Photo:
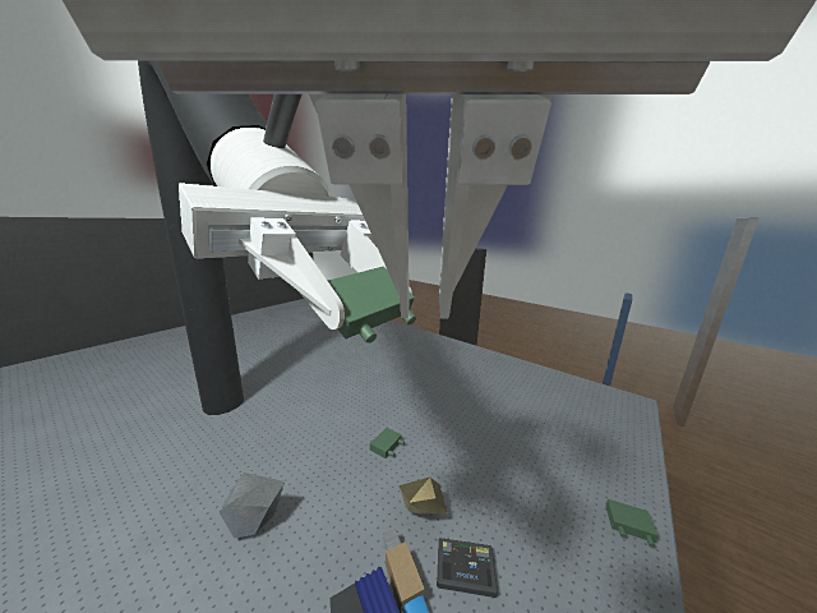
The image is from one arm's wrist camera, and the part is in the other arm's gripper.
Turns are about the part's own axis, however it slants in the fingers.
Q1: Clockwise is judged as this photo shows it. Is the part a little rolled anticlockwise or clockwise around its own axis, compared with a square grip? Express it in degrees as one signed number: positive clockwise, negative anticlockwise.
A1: -7
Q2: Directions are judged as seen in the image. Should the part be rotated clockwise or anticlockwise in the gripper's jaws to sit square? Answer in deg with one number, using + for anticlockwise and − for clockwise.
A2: -7
